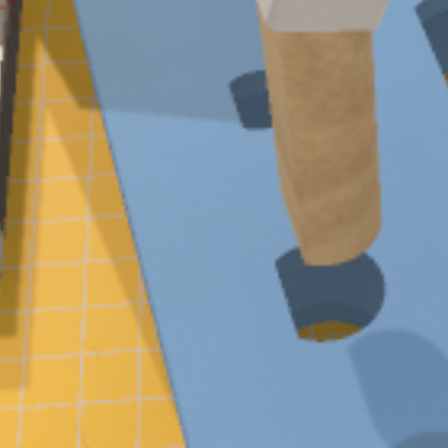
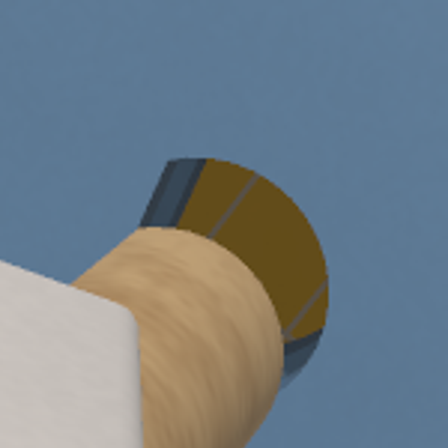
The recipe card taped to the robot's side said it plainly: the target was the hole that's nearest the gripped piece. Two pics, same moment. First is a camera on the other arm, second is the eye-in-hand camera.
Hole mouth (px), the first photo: (323, 290)
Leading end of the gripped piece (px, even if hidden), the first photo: (324, 222)
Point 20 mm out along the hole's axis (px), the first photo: (315, 200)
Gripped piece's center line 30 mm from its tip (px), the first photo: (309, 66)
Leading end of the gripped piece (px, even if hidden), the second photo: (163, 348)
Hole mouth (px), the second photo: (199, 288)
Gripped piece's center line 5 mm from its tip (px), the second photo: (144, 367)
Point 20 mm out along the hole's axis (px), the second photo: (130, 360)
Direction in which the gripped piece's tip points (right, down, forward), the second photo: [0.25, -0.33, 0.91]
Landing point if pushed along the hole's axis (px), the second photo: (212, 295)
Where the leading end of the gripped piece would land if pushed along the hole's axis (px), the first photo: (330, 288)
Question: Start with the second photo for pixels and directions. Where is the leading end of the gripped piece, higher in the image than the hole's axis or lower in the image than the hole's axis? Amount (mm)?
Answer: Lower, 0.4 mm
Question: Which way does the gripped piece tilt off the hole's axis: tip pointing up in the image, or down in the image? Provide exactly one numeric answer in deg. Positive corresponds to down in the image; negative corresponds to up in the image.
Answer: 0.3
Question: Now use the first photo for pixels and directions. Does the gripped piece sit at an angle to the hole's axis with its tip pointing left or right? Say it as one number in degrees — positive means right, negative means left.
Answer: 0.4
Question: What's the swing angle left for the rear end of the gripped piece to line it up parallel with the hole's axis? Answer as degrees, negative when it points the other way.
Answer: -0.4
